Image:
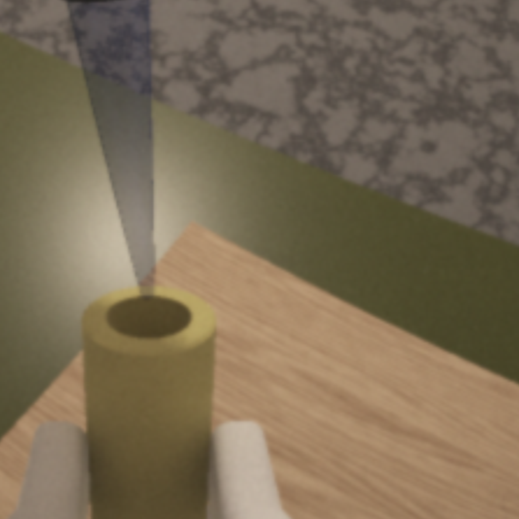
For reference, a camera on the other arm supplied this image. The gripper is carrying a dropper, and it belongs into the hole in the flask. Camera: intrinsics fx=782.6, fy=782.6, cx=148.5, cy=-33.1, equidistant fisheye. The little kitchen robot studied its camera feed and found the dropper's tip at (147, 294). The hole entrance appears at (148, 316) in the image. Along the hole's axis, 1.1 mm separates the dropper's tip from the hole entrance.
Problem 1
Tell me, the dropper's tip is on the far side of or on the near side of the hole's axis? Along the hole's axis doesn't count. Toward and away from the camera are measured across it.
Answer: far side
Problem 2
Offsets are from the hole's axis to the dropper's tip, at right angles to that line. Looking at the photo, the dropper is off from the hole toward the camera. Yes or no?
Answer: No
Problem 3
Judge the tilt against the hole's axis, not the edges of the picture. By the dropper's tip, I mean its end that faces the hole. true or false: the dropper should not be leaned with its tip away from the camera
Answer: true
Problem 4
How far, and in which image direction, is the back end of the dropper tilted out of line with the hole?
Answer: 6.3° to the left
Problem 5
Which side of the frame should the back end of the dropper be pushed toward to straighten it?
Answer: Right
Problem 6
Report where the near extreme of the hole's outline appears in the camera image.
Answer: (148, 338)
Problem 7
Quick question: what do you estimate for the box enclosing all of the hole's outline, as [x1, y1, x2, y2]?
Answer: [105, 295, 192, 338]
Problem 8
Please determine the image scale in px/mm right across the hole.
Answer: 8.8
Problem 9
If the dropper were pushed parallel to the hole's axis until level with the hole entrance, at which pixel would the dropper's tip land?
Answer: (147, 302)
